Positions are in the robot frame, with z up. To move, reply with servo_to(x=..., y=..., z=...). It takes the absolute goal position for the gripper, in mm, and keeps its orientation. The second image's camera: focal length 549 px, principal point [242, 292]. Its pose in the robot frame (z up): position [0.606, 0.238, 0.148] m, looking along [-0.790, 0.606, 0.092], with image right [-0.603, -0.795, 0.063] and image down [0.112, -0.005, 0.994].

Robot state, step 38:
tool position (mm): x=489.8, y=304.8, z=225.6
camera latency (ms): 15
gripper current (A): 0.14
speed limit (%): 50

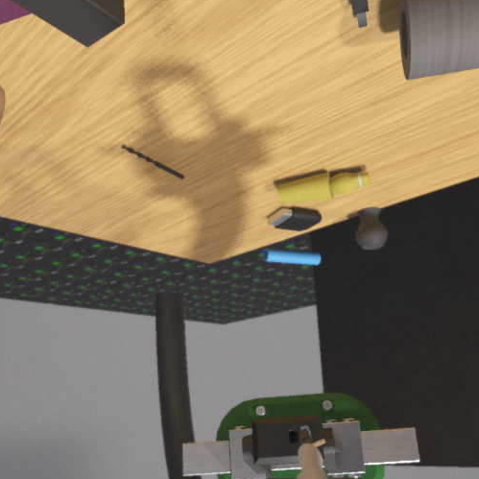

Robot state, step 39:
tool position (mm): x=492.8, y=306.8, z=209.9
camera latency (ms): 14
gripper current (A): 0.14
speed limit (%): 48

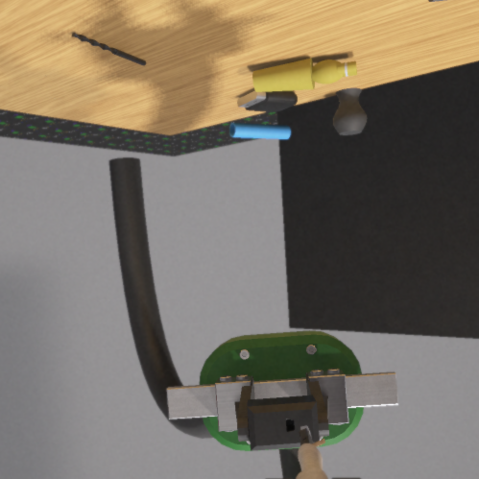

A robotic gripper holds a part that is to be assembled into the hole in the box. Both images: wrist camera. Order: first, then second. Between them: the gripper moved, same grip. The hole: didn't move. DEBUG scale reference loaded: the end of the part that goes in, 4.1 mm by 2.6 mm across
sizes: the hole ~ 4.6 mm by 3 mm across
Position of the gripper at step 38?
x=489.8, y=304.8, z=225.6
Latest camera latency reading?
14 ms
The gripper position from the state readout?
x=492.8, y=306.8, z=209.9
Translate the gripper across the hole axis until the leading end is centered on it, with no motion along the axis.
servo_to(x=495.5, y=310.3, z=210.8)
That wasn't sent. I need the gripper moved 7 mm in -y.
servo_to(x=492.8, y=299.8, z=209.9)
